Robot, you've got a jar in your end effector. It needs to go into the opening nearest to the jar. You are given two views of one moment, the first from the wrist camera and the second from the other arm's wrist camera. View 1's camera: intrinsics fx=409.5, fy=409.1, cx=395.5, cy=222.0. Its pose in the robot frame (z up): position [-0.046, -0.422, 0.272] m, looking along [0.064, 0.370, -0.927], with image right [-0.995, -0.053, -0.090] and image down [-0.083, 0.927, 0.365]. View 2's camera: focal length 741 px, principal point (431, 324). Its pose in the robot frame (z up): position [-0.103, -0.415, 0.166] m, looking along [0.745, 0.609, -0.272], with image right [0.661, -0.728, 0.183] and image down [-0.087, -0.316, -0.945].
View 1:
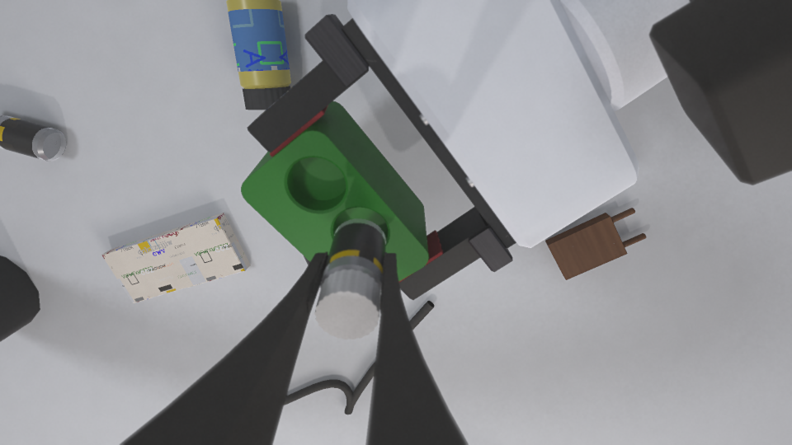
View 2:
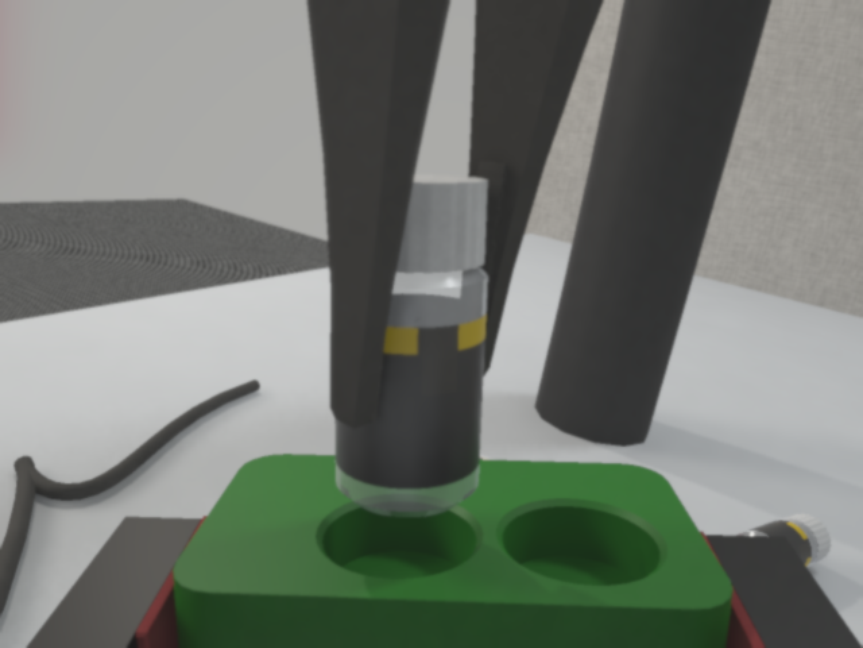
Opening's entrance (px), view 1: (360, 232)
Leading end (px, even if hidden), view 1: (360, 239)
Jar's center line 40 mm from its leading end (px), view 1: (350, 298)
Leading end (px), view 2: (407, 488)
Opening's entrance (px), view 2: (399, 531)
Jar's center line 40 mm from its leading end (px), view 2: (411, 240)
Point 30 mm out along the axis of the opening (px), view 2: (400, 358)
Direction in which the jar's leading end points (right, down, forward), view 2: [-0.02, 0.97, 0.24]
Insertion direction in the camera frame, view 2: [-0.01, 0.97, 0.24]
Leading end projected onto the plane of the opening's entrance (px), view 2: (406, 538)
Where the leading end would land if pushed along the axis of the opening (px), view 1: (362, 228)
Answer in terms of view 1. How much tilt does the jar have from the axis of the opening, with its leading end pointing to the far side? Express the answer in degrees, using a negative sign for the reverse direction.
+0.7
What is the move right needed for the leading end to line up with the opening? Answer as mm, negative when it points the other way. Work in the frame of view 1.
-0.4
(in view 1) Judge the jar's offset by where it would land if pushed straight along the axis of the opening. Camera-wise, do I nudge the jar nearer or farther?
farther
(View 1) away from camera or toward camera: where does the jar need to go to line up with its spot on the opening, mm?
away from camera, 2.4 mm
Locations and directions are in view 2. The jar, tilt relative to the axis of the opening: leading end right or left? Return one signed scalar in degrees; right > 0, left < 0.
-0.5
